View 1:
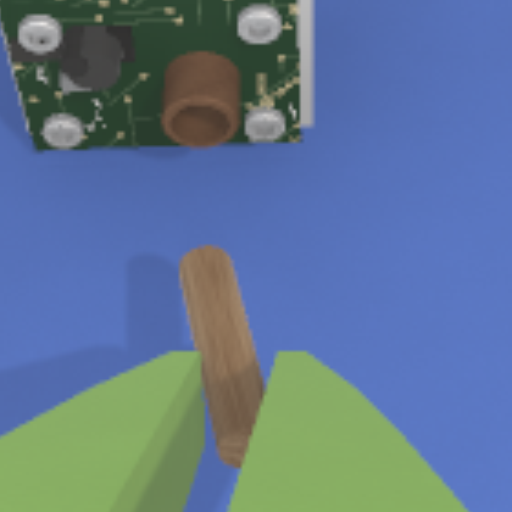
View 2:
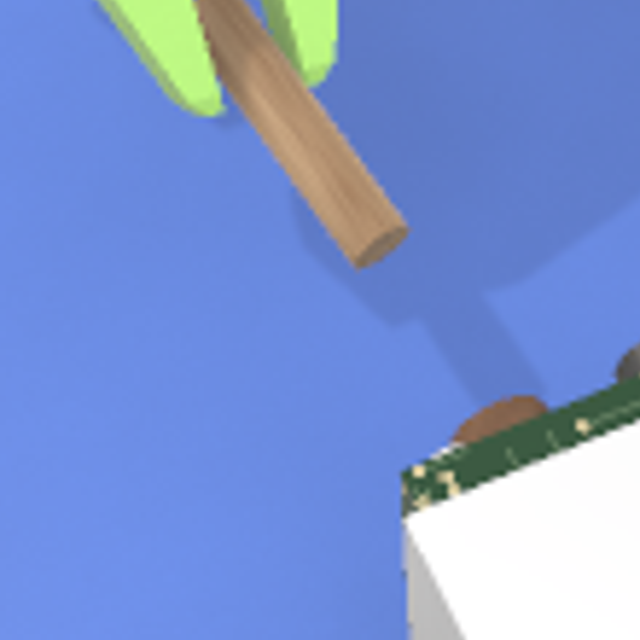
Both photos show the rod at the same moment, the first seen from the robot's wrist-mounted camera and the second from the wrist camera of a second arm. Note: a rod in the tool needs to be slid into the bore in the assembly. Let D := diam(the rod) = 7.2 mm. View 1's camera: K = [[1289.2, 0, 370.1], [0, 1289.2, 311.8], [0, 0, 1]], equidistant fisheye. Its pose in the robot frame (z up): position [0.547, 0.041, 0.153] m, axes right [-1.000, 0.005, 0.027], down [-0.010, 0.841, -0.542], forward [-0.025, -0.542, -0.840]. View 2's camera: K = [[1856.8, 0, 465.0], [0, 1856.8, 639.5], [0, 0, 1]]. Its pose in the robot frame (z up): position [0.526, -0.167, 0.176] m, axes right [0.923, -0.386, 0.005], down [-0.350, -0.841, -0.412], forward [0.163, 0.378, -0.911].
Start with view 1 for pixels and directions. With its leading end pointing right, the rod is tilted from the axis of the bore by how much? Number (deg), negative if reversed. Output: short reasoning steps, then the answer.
Leading end at (205, 267)
30 mm back along its center line: (245, 432)
If it were straight, that would be at (200, 474)
The difference has a component of 42.5 px right
At about 8.55 px/mm, that's 42.5 / 8.55 = 5.0 mm
Its tail end leans asin(5.0 / 30) = 10° that way, so its leading end points left
Answer: -10
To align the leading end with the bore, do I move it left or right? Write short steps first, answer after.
Leading end at (205, 267), bore at (200, 125)
Gap along the axis ≈ 24.9 mm
Pushed straight in, it lands at (209, 124)
Its miss has a component of 9.9 px right
Scale that way ≈ 6.99 px/mm
Offset = 9.9 / 6.99 = 1.4 mm
Answer: Left
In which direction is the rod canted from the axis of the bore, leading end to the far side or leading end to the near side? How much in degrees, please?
Far side, 16°
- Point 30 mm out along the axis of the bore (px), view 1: (193, 300)
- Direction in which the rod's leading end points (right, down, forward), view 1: [-0.24, -0.65, 0.72]
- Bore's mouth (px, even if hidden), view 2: (496, 428)
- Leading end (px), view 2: (381, 247)
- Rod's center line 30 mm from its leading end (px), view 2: (220, 23)
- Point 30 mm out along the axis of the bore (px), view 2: (374, 207)
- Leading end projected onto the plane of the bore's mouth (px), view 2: (483, 433)
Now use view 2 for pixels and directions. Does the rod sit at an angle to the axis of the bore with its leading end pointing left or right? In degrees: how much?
Right, 7°
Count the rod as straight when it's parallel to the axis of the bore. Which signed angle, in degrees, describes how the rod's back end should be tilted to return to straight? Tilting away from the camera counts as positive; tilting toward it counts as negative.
+17°
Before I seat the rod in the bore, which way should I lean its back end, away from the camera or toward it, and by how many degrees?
Away from the camera, by 17 degrees.
